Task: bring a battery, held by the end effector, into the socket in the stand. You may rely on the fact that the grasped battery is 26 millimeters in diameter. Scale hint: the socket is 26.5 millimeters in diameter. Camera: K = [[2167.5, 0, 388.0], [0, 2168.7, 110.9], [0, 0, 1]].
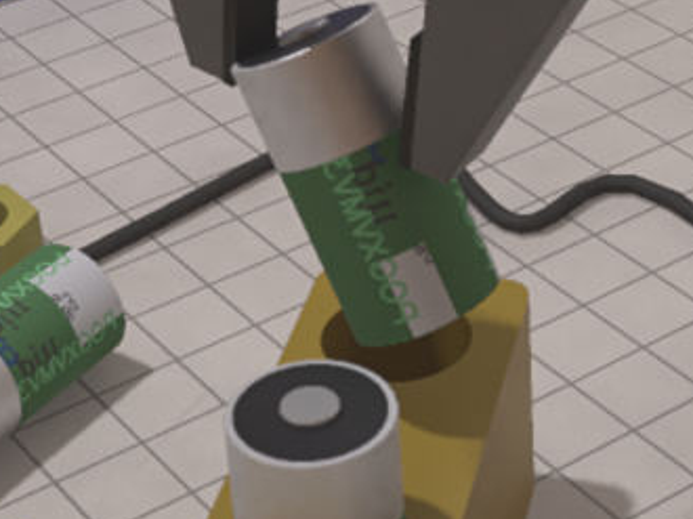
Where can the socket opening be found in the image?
(396, 336)
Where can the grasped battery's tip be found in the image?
(428, 308)
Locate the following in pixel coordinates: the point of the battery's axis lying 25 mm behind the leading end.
(367, 174)
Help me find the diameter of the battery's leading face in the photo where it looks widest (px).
158 px
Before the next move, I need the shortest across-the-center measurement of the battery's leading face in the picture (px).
45 px
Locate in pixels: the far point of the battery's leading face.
(434, 282)
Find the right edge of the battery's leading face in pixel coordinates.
(501, 278)
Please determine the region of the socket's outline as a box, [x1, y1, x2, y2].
[320, 292, 472, 382]
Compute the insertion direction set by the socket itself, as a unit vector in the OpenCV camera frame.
[0.05, 0.87, 0.50]
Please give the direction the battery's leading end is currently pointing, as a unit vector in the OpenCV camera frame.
[0.40, 0.89, 0.20]
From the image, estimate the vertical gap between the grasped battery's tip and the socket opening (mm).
14.9 mm
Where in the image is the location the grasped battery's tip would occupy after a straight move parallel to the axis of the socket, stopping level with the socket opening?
(432, 381)
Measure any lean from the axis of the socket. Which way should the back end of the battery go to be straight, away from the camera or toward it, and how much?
Toward the camera, 18 degrees.
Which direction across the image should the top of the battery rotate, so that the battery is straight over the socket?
Right
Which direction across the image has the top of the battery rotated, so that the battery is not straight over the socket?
Left
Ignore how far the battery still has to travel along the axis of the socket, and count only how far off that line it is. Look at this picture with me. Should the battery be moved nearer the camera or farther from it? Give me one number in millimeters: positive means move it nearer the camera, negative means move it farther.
-13.5 mm
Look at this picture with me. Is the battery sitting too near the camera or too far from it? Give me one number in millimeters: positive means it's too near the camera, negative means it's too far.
+13.5 mm
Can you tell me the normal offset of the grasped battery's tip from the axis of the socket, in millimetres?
14.7 mm
